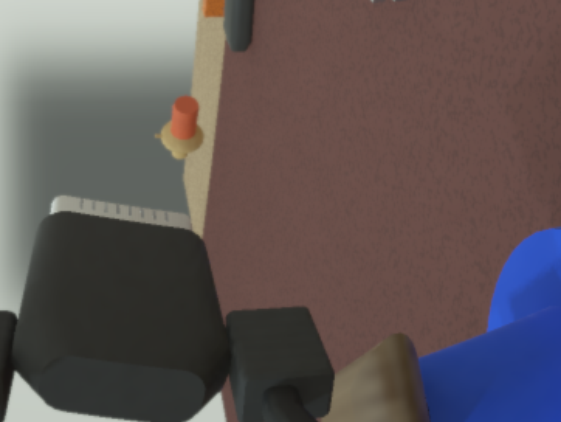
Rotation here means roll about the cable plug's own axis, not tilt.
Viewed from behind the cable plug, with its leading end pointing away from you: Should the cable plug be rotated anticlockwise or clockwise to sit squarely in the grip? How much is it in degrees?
anticlockwise, 10.1°
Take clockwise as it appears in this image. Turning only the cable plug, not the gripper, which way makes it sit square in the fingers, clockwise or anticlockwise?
anticlockwise
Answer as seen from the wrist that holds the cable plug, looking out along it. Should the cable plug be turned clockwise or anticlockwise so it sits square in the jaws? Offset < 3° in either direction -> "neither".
anticlockwise
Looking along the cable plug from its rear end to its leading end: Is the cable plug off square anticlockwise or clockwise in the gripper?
clockwise
